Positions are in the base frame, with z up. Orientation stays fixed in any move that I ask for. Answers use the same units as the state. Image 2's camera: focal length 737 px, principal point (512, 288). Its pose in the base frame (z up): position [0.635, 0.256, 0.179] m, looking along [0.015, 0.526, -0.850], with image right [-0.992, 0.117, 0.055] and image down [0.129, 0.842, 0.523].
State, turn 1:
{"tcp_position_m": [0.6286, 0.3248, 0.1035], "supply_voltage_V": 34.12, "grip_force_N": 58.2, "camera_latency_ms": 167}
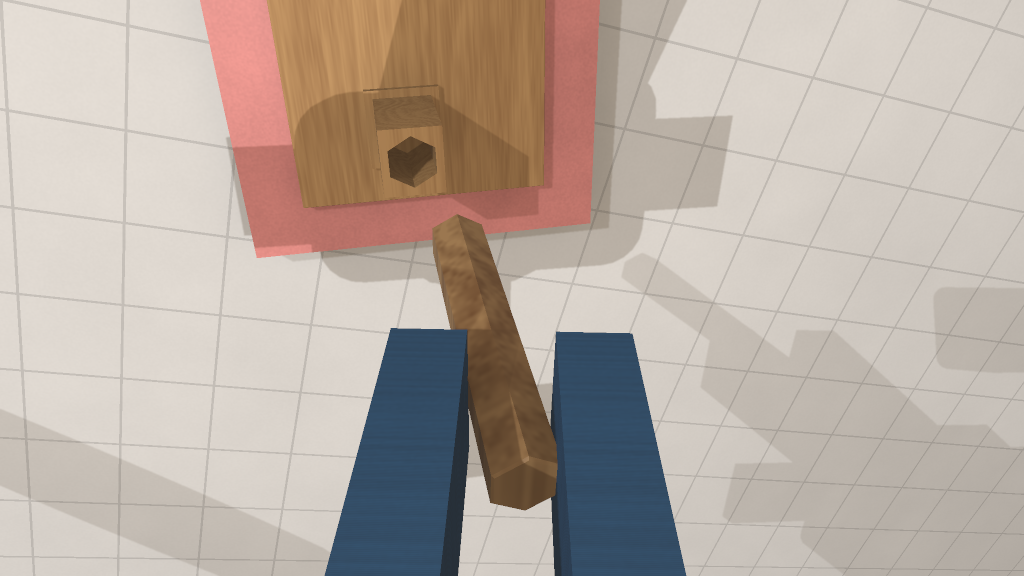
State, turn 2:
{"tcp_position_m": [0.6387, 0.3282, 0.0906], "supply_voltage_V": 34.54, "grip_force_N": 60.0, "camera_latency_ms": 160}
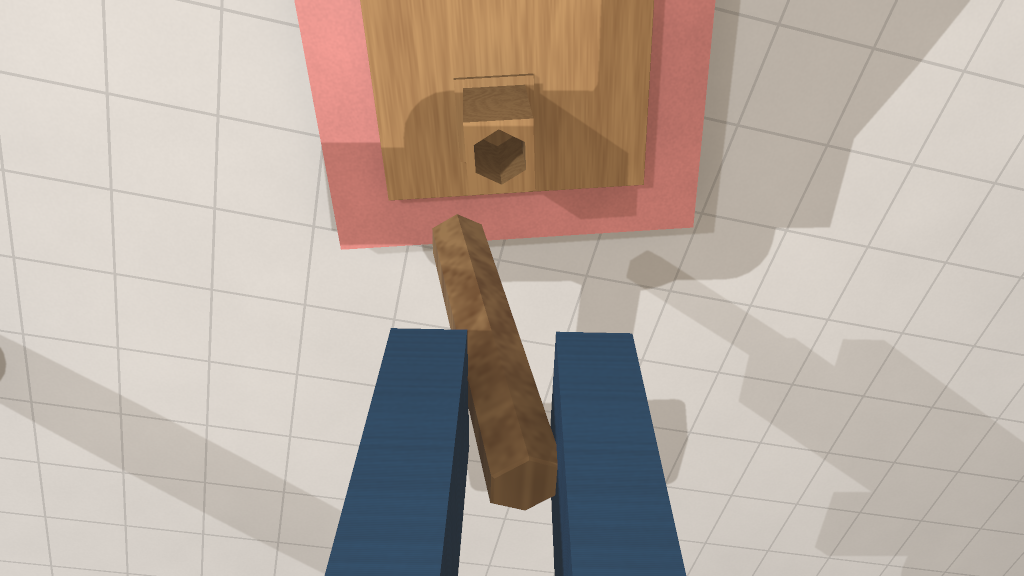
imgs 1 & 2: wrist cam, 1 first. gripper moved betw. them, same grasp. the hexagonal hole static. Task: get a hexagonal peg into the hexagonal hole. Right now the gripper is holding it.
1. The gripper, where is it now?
[0.6387, 0.3282, 0.0906]
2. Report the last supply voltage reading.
34.54 V
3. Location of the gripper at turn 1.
[0.6286, 0.3248, 0.1035]
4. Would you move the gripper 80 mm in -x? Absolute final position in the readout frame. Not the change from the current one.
[0.5587, 0.3282, 0.0906]
